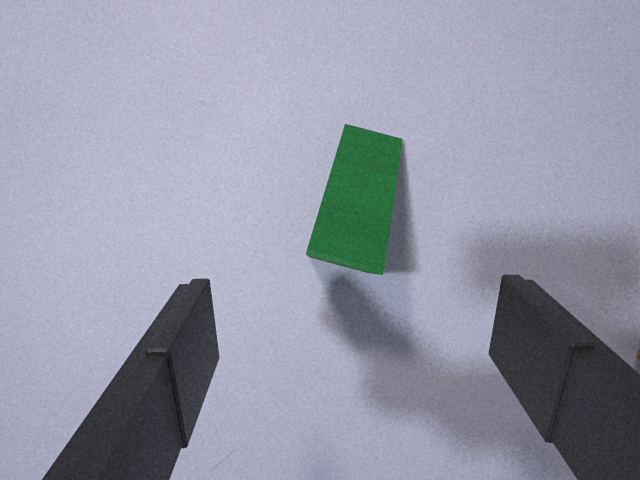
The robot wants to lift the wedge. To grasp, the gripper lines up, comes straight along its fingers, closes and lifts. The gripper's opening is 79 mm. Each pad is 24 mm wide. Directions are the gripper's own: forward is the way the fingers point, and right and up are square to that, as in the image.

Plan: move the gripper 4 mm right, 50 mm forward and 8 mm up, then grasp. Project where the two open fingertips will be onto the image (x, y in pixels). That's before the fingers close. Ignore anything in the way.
[254, 234] and [454, 231]

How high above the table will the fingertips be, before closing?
40 mm

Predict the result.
It's held firmly, and lifts cleanly.
